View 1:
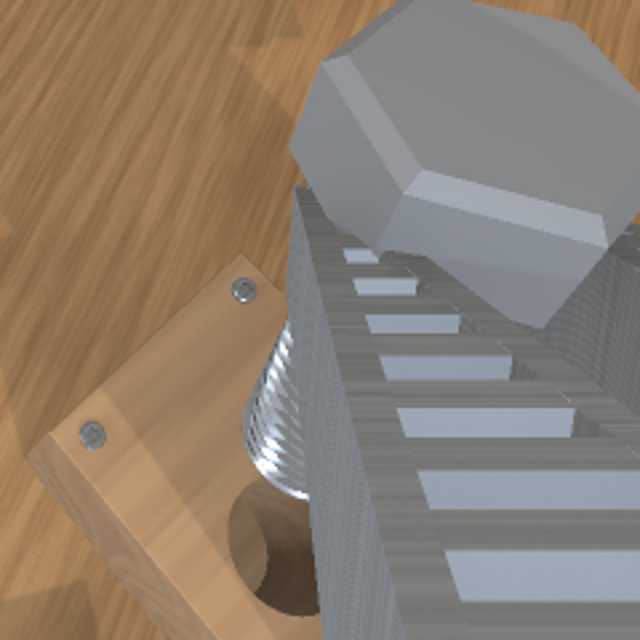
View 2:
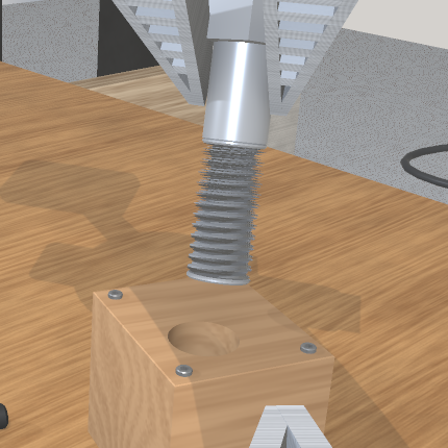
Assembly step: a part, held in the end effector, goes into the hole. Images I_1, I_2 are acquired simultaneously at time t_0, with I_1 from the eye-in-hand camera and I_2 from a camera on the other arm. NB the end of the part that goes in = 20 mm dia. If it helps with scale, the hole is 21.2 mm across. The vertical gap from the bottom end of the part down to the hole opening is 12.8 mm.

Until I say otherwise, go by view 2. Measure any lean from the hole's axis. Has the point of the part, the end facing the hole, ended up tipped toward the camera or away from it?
Toward the camera

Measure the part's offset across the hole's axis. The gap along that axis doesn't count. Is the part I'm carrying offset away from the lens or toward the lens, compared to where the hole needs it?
It's offset away from the lens.

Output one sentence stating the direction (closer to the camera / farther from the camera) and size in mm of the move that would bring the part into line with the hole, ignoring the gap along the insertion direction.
Move it 14.3 mm closer to the camera.

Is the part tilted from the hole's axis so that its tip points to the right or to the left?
left

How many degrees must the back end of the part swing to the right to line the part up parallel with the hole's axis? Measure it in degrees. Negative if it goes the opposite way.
-1.9

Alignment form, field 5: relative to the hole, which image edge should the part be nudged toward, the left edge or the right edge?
Left edge

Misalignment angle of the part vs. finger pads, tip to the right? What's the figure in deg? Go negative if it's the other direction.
1.1
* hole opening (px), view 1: (290, 543)
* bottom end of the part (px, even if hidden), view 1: (300, 441)
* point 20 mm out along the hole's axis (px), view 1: (332, 540)
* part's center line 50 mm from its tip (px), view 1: (393, 281)
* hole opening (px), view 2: (203, 338)
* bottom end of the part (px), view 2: (217, 279)
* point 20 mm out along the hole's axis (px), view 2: (208, 277)
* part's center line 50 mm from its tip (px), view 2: (237, 114)
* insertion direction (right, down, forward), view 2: [-0.03, 0.93, 0.38]
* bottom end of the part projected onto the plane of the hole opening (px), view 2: (214, 317)
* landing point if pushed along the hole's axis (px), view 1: (277, 449)
